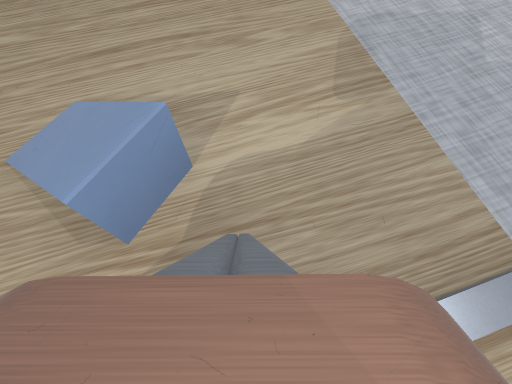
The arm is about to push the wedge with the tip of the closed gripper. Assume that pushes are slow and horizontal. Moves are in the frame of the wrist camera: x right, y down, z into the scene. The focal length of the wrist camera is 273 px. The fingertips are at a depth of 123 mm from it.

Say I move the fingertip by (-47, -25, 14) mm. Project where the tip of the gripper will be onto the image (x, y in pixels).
(147, 186)

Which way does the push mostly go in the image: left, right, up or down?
left

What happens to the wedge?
It slides along with almost no turn.

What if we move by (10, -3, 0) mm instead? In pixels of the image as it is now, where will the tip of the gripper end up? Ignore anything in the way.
(259, 234)
